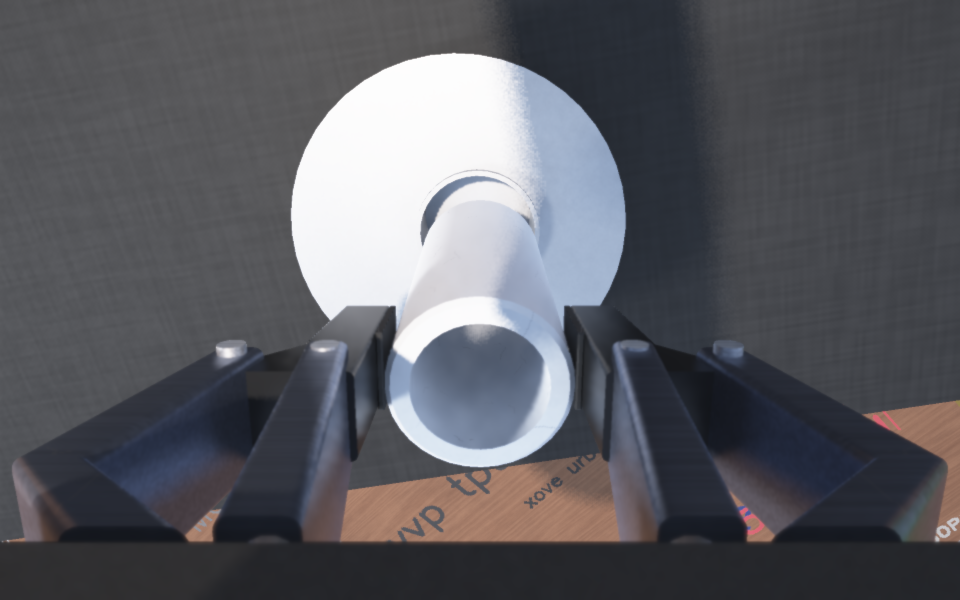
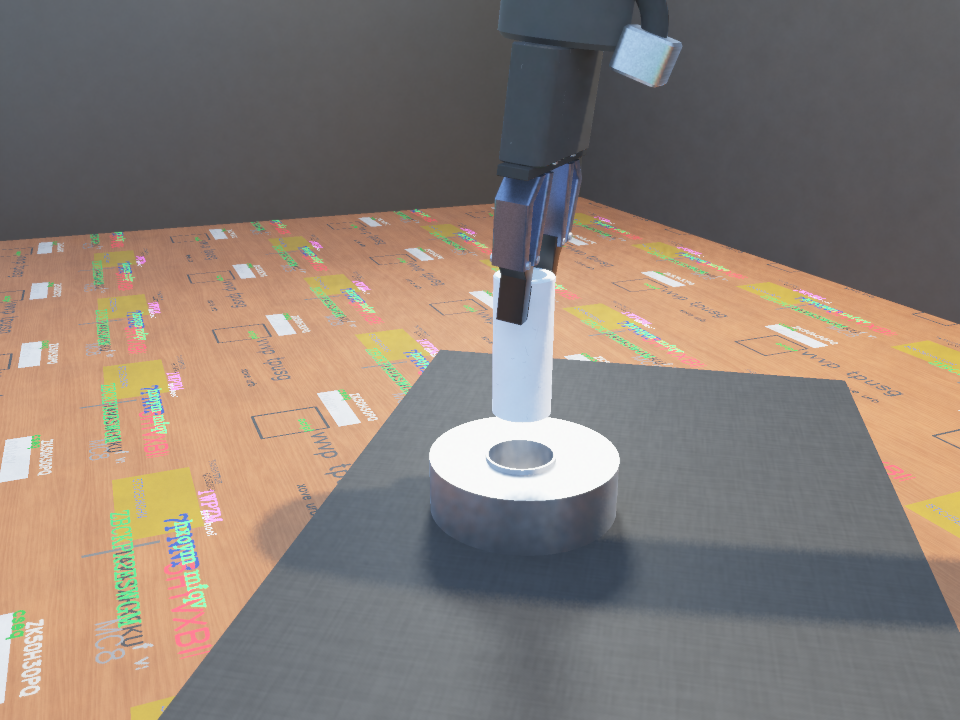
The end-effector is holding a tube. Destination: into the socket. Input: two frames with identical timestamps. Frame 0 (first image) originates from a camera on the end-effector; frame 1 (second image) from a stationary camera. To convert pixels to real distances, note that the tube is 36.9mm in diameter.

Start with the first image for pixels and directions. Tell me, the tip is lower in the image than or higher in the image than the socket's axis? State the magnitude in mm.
0.2 mm higher
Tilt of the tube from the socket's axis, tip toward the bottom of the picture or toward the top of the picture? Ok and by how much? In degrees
0.0°
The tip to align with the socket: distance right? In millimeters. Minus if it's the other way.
-1.1
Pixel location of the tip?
x=480, y=257
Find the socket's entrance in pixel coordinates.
x=477, y=233
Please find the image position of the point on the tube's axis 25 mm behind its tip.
x=480, y=282
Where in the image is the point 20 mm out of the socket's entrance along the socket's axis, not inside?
x=477, y=248
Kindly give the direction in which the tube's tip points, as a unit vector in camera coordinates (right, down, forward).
[0.00, -0.35, 0.94]
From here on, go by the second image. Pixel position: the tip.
x=521, y=410
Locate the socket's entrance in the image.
x=520, y=453
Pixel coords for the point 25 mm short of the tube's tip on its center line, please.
x=522, y=373
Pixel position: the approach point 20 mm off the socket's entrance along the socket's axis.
x=521, y=425
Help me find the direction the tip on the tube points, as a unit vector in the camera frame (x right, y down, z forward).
[0.00, 0.94, 0.35]
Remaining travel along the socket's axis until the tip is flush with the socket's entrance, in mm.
30.7 mm
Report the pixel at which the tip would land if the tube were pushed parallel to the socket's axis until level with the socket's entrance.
x=520, y=454
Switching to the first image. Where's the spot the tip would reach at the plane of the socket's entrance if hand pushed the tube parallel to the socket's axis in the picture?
x=480, y=232
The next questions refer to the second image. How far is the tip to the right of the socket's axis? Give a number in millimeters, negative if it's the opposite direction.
-0.2
